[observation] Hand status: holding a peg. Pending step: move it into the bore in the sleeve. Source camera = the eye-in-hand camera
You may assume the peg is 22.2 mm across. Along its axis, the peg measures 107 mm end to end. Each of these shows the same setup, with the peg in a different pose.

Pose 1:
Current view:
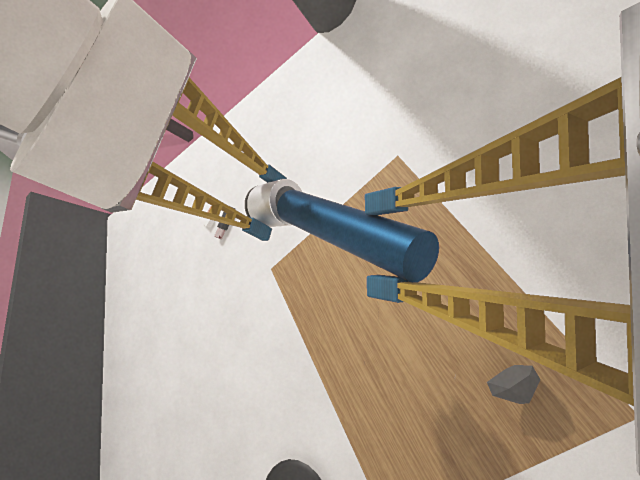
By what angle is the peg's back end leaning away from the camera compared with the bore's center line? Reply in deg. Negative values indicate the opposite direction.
-13

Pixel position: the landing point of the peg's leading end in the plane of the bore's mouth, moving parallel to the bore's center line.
(284,207)

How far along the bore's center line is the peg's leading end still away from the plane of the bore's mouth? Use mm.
8 mm

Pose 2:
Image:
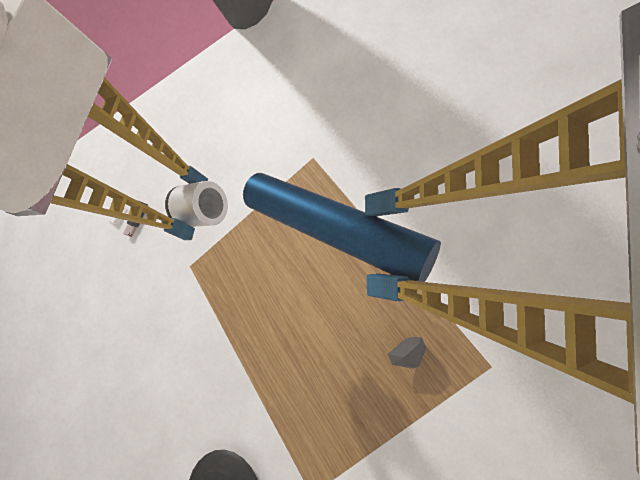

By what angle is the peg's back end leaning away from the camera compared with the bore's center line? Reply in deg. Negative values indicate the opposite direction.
-6

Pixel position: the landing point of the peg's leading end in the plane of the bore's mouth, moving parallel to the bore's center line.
(194,199)

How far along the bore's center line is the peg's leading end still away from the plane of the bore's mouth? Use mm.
56 mm

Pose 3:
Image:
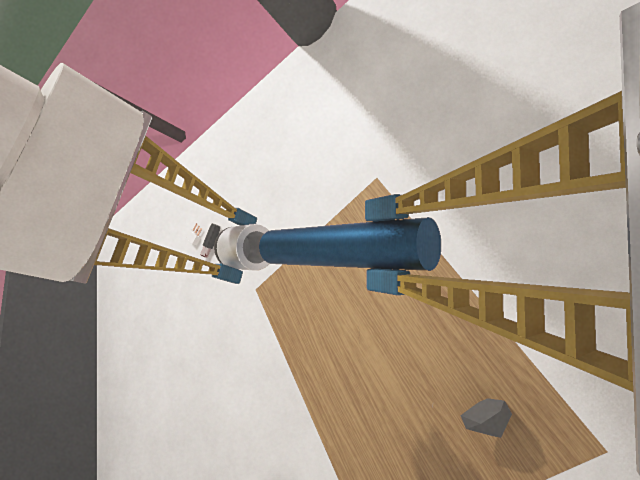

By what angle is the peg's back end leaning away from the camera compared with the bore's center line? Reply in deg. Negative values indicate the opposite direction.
0

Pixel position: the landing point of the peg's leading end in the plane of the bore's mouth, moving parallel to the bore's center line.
(257,247)

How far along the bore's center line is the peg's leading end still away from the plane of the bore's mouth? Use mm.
19 mm

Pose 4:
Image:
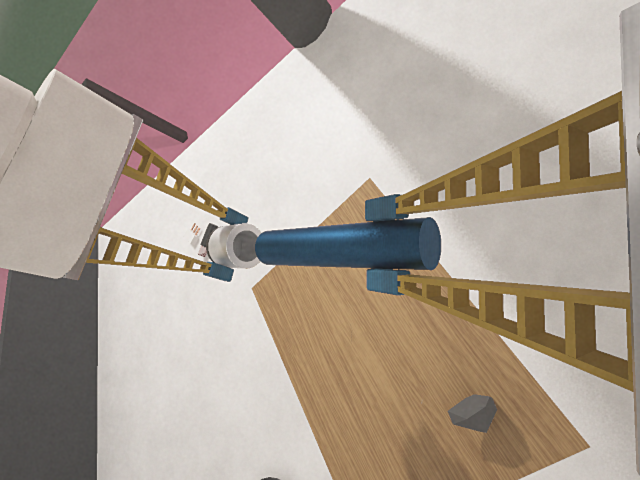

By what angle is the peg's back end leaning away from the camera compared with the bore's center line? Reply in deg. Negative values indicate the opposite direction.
3

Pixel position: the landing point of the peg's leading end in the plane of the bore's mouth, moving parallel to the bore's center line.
(245,248)

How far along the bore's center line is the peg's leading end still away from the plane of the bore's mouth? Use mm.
29 mm

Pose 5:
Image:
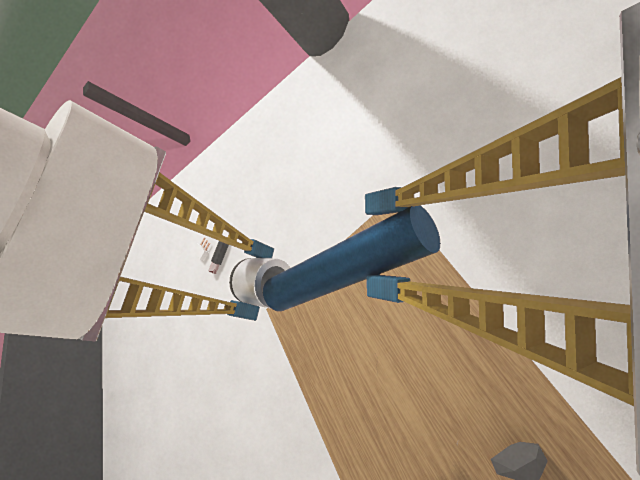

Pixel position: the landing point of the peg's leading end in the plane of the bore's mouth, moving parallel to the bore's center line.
(274,293)

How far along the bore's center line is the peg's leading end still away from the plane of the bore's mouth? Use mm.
4 mm

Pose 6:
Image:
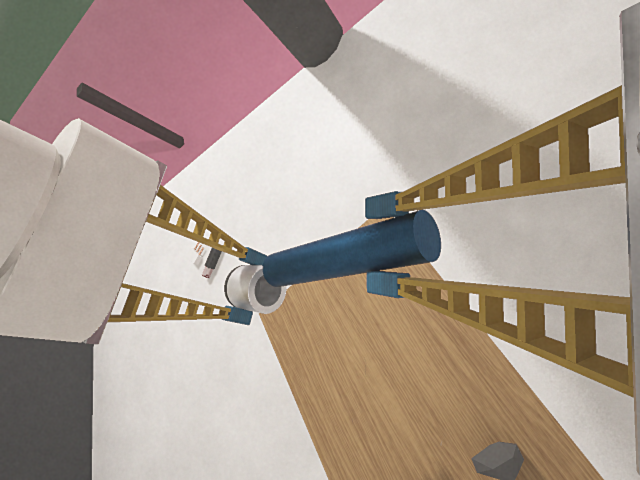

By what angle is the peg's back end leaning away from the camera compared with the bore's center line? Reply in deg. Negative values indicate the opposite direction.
-4

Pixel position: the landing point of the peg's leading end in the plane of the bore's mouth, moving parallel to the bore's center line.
(265,269)

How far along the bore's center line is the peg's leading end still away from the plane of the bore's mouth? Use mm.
12 mm

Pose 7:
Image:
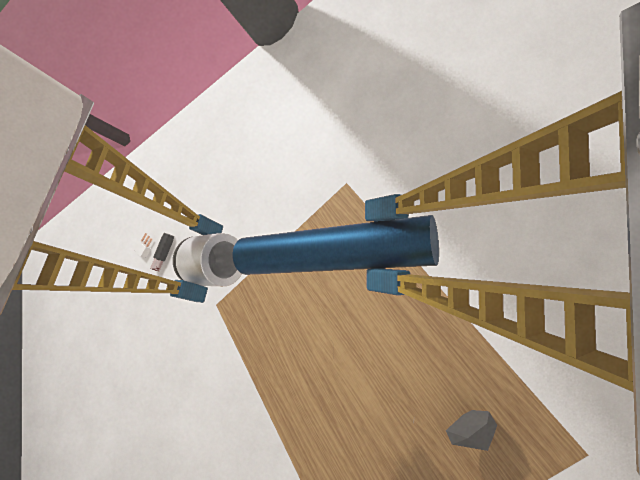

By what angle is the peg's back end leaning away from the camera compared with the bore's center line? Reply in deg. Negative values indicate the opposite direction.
9

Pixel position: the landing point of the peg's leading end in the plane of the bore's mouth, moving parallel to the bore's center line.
(232,256)

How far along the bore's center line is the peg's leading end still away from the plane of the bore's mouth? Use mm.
12 mm

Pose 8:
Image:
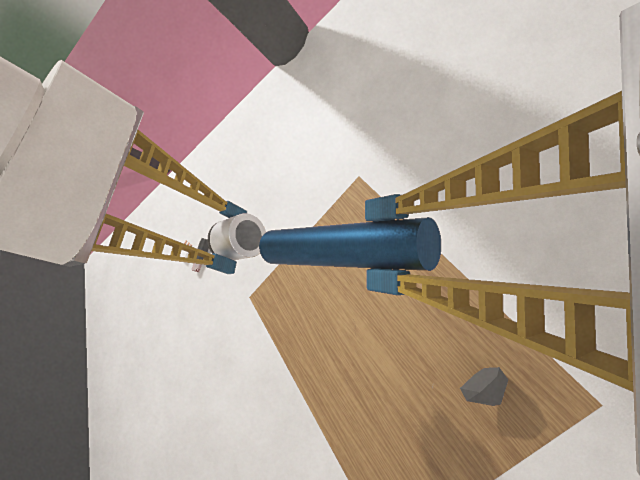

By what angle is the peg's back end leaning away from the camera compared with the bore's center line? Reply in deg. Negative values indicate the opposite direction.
-3

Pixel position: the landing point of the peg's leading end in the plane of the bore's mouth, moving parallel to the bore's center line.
(247,252)

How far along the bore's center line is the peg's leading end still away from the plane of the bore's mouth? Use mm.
29 mm
